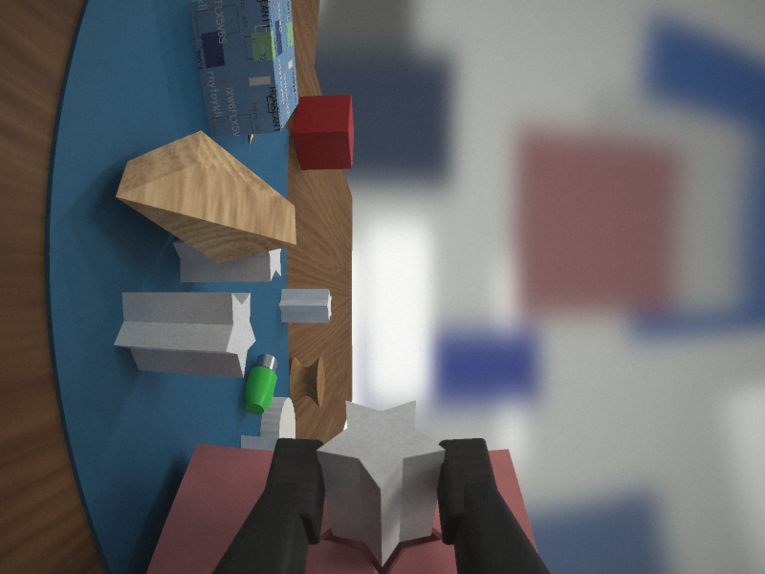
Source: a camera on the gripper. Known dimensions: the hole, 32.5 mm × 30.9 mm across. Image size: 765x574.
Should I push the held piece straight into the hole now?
Yes. It's lined up and straight, so slide it straight in.
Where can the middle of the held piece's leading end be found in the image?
(381, 523)
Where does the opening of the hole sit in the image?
(382, 523)
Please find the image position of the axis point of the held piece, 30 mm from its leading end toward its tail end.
(381, 459)
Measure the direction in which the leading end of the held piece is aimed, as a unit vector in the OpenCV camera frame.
[0.01, 0.89, 0.45]
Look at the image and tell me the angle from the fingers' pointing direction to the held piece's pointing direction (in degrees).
90°
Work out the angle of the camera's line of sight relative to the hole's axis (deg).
30°
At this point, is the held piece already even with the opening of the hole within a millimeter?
yes
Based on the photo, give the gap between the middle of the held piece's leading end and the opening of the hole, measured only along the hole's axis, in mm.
0.2 mm
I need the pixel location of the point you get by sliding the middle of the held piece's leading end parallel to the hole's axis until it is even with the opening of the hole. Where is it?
(381, 523)
